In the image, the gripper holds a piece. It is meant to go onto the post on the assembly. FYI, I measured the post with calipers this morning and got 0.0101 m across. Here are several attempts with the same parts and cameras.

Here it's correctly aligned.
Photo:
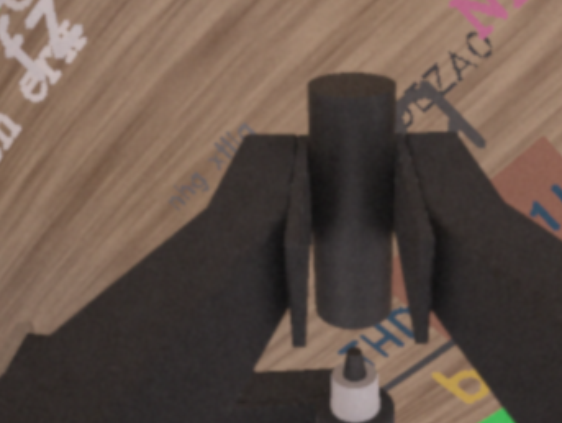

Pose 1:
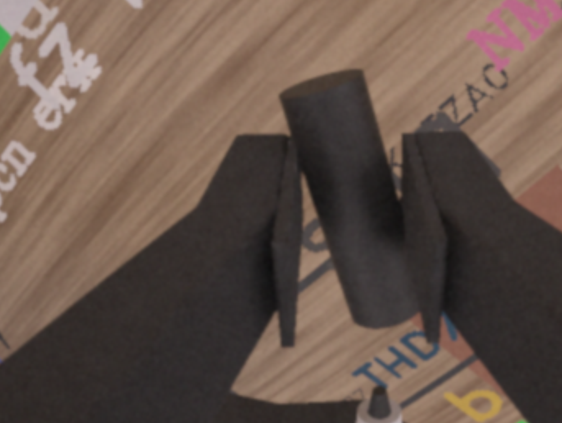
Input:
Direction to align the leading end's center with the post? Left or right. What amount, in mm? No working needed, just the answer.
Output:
Left, 1.6 mm

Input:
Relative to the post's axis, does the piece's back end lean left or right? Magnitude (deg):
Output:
Left, 16°

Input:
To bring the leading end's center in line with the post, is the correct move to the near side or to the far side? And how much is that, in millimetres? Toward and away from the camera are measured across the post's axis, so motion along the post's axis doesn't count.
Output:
Near side, 0.1 mm
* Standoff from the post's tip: 21.1 mm

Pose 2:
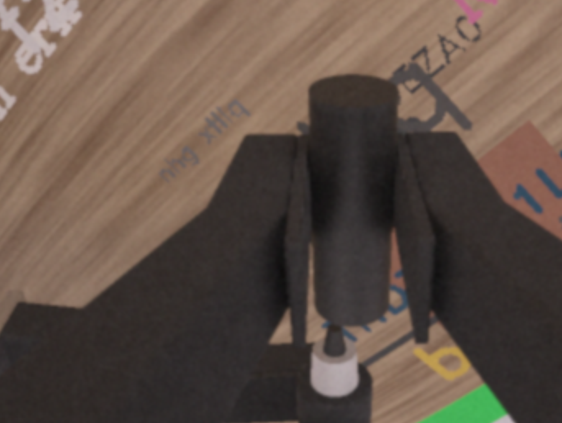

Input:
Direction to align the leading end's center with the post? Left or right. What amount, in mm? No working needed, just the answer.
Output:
Left, 3.3 mm

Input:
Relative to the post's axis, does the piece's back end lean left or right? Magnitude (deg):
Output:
Left, 1°

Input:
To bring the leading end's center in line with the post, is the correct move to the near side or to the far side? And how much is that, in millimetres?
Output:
Far side, 3.5 mm
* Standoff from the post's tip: 9.2 mm

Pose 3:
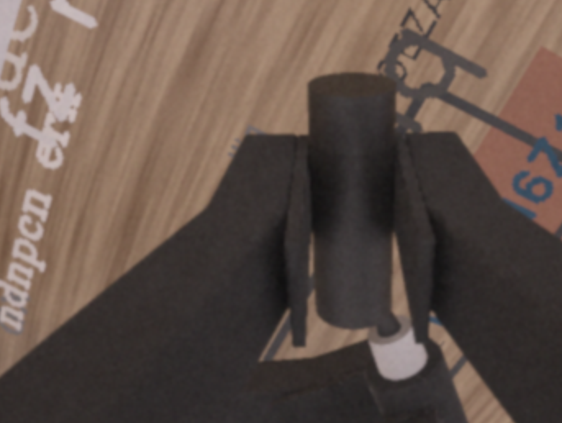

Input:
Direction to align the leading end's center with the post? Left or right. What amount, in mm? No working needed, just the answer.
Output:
Right, 4.7 mm

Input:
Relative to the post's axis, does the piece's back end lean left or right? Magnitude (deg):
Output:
Right, 18°

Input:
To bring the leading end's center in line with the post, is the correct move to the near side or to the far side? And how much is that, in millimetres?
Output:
Far side, 0.7 mm
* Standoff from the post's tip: 2.3 mm
